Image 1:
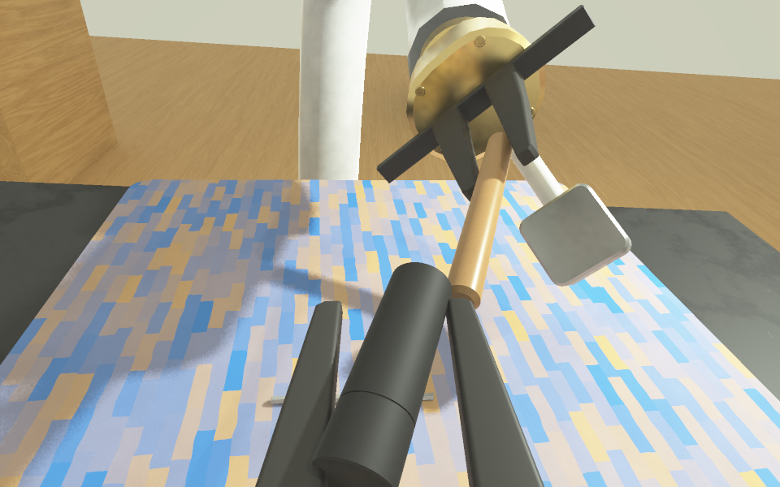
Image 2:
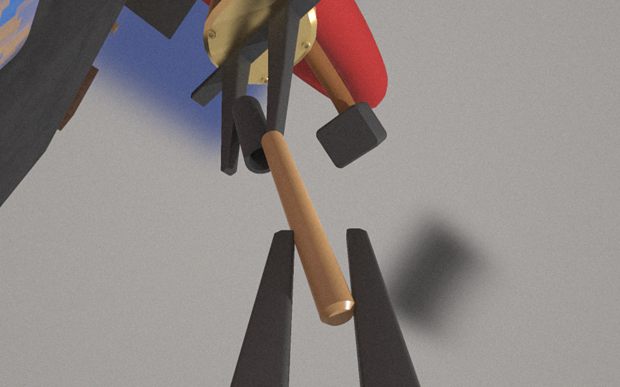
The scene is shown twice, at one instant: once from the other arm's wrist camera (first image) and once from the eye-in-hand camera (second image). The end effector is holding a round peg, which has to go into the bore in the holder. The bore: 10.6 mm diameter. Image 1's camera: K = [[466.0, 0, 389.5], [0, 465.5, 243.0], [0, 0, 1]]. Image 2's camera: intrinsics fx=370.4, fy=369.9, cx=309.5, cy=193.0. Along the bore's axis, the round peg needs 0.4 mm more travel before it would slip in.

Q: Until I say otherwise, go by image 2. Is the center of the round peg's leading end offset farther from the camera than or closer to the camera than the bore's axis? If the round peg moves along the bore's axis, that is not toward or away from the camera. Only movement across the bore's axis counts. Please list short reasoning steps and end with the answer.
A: Image 2: tip at [272, 139], bore at [262, 159]
Image 1: tip at [460, 302], bore at [421, 285]
Let g be the gap along the axis, d the offset away from image 2's camera, and s the offset to the right in image 2
s ≈ 6.1 mm
In image 2 it looks -6.2 mm out along the axis: 0.57 g + 0.82 d - 0.03 s = -6.2
In image 1 it looks 9.6 mm across the axis (right is positive): -0.69 d + 0.72 s = 9.6
Solving: g = 0.3 mm, d = -7.5 mm
So: closer
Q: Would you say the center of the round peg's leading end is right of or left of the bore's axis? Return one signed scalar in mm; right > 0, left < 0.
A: +6.1
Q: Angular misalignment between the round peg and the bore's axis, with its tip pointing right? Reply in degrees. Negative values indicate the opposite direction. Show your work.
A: Tip at [272, 139]
50 mm back along its center line: [306, 229]
If it were straight, that would be at [306, 229]
The difference has a component of 0.0 px left
At about 3.56 px/mm, that's 0.0 / 3.56 = 0.0 mm
Its rear end leans asin(0.0 / 50) = 0° that way
So: 0
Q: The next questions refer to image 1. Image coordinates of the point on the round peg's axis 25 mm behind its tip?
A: [477, 235]
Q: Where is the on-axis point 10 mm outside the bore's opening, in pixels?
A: [431, 257]
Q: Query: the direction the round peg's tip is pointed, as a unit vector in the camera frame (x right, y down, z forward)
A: [-0.29, 0.62, -0.73]
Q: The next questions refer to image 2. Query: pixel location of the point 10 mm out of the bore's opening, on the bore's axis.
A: [267, 173]
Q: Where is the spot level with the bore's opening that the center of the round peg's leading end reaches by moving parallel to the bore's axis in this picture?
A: [271, 138]
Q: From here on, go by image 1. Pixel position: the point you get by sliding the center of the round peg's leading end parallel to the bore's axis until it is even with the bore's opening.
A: [460, 304]
